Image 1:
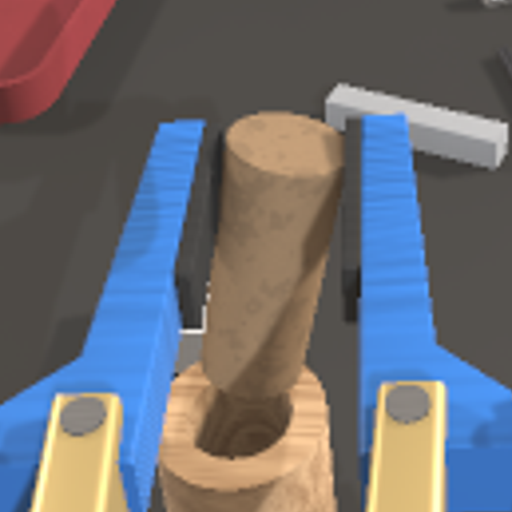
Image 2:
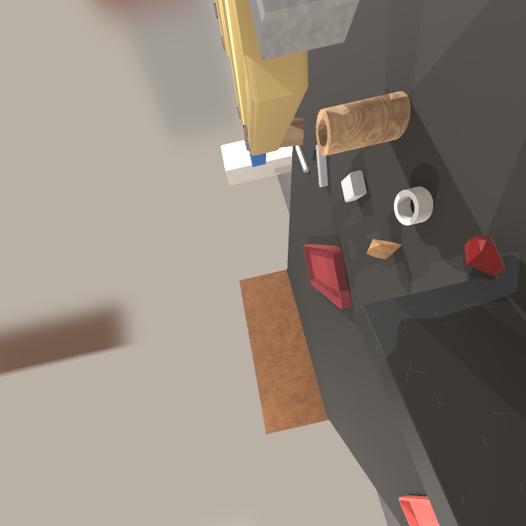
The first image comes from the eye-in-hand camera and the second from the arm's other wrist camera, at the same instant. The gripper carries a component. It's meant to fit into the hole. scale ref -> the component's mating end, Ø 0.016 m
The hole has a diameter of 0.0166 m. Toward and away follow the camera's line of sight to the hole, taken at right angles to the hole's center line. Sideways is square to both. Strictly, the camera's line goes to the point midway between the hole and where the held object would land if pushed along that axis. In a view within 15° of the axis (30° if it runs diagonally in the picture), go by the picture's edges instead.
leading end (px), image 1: (251, 362)
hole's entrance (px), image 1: (239, 414)
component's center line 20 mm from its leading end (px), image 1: (270, 250)
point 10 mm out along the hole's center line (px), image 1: (233, 368)
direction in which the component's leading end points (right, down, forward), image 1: [-0.18, 0.92, 0.36]
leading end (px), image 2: (302, 131)
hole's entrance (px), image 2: (322, 133)
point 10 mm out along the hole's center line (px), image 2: (308, 137)
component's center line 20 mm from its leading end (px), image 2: (272, 134)
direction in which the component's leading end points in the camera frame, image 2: [0.99, -0.01, -0.13]
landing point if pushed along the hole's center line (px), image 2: (322, 127)
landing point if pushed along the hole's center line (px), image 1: (259, 422)

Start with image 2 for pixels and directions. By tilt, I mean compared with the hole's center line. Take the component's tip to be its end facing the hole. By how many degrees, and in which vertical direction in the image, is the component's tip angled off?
7.1° down

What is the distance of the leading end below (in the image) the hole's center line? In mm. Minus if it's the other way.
-4

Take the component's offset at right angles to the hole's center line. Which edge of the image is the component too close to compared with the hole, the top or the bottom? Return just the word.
top

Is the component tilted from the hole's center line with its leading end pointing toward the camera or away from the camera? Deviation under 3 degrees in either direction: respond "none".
toward

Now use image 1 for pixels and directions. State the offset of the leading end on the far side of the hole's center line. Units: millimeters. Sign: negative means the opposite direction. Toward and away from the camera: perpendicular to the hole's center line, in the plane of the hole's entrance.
-2

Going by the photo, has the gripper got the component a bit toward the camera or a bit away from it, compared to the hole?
A bit toward the camera, 2 mm.
